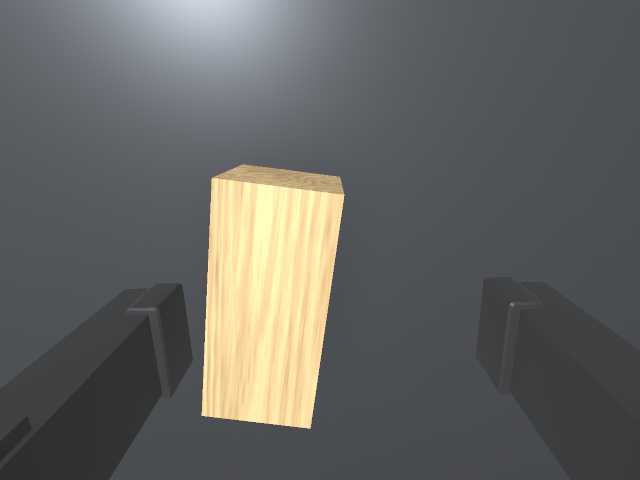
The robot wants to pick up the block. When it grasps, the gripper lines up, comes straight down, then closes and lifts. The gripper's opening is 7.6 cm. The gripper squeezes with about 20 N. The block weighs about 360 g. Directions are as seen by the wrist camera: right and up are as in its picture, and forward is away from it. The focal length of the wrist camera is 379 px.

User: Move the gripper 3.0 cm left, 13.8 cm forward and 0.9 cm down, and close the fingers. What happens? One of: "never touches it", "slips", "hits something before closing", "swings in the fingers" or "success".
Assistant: success

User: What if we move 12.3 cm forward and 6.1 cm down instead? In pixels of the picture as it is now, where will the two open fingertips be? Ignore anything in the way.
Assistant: [260, 381] and [389, 379]

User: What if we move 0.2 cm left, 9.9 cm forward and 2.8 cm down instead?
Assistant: [249, 334] and [394, 332]

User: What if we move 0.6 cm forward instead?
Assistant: [195, 318] and [469, 314]
